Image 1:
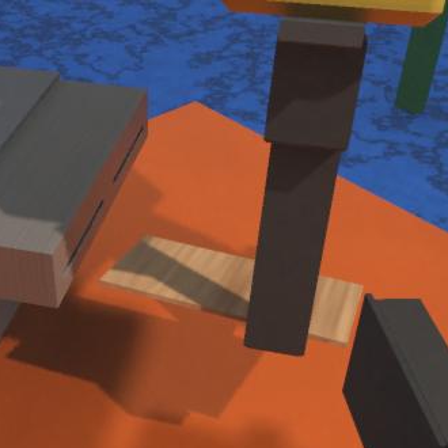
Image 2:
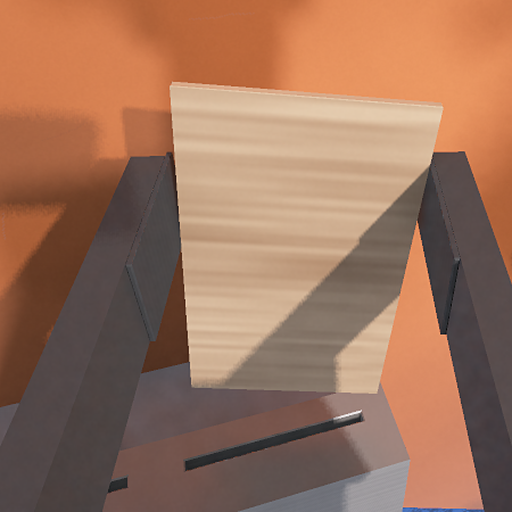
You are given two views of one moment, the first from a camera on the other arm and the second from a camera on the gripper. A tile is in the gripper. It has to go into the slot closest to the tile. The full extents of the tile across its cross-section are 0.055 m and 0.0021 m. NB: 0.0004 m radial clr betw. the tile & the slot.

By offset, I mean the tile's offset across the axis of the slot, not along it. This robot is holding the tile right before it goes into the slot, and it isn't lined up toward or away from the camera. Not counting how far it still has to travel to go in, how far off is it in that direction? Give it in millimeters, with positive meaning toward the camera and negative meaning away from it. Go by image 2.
-5.4 mm
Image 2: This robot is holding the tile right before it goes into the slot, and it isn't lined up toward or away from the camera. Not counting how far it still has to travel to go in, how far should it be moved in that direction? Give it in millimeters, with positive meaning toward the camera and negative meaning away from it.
+5.4 mm
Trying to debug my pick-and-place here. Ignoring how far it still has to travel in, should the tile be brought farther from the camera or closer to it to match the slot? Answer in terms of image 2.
Closer
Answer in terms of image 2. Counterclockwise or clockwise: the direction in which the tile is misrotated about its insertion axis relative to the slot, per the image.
clockwise
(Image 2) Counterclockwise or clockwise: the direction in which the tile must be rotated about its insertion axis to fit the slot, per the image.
counterclockwise
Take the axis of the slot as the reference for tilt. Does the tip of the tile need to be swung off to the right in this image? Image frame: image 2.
Yes.
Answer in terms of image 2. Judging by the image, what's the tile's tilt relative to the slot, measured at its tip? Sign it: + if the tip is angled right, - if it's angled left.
-6°
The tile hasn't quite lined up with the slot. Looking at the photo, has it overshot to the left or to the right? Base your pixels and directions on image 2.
It has overshot to the right.
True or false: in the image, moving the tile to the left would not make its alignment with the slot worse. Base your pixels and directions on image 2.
True
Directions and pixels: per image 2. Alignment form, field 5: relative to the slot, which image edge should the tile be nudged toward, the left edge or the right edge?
Left edge
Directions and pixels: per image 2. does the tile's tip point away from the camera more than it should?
no
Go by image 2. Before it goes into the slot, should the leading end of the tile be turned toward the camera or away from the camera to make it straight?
away
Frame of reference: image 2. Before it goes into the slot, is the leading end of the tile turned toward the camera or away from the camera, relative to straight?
toward
